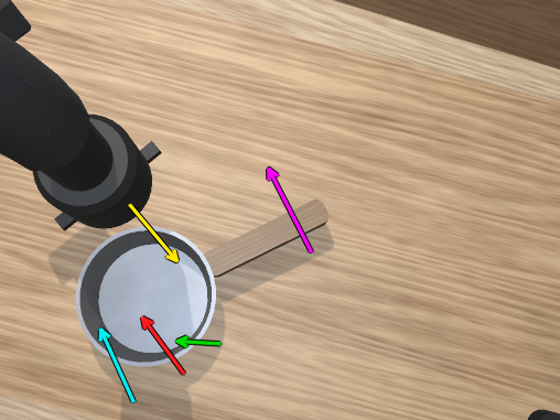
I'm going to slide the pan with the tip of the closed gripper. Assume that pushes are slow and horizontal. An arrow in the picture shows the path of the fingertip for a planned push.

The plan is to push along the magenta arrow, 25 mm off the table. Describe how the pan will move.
It slides, and turns counterclockwise by about 25° (seen from above).
